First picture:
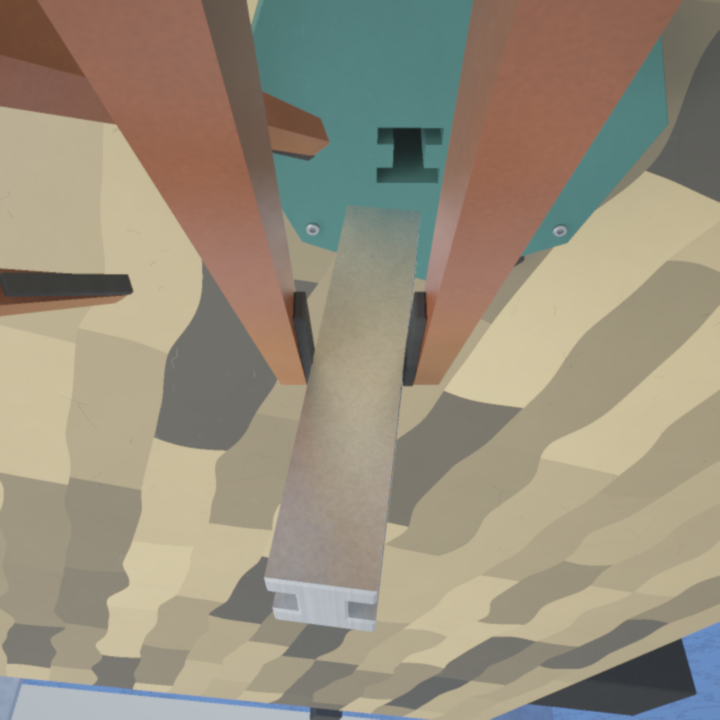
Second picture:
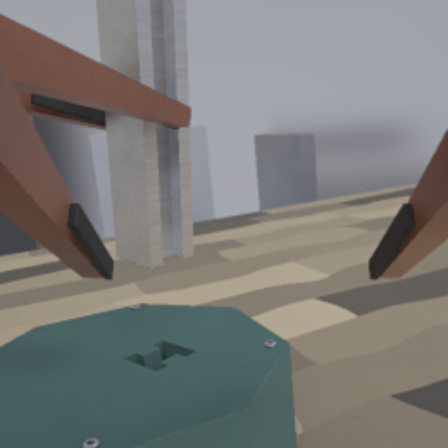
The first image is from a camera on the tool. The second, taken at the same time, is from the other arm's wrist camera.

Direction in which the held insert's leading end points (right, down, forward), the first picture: [0.13, -0.76, 0.63]
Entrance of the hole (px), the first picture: (408, 156)
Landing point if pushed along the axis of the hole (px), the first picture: (381, 148)
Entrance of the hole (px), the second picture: (160, 355)
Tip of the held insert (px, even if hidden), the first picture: (383, 235)
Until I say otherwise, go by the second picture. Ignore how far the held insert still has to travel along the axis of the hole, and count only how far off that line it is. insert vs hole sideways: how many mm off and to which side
2.9 mm, right
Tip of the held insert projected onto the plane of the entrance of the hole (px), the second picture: (169, 362)
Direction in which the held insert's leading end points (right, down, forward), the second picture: [0.00, 0.94, 0.33]
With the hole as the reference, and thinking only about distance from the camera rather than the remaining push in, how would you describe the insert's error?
Closer to the camera than the target
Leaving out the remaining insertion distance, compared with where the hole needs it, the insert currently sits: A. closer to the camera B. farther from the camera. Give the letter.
A
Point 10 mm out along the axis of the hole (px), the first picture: (410, 175)
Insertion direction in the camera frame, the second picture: [0.09, 0.96, 0.25]
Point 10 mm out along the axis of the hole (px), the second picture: (157, 331)
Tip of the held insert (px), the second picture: (155, 256)
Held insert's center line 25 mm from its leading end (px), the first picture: (372, 299)
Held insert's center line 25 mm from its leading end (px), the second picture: (151, 188)
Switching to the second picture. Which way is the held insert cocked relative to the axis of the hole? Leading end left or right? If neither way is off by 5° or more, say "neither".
neither
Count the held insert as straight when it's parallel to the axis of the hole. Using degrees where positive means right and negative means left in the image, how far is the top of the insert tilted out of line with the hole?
4°
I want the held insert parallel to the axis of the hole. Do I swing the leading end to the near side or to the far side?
Near side
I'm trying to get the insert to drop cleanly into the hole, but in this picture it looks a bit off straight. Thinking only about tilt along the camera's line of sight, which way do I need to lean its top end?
Away from the camera
